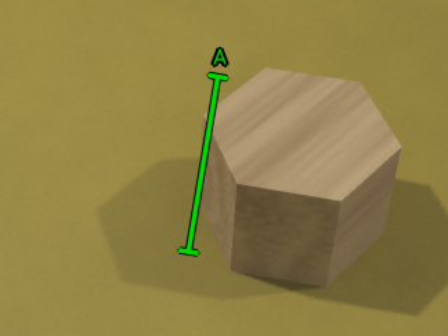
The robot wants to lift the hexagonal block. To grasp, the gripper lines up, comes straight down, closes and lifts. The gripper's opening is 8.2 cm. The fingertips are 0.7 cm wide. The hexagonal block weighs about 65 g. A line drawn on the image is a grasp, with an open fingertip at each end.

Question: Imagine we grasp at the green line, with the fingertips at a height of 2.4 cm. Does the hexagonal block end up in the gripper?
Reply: No
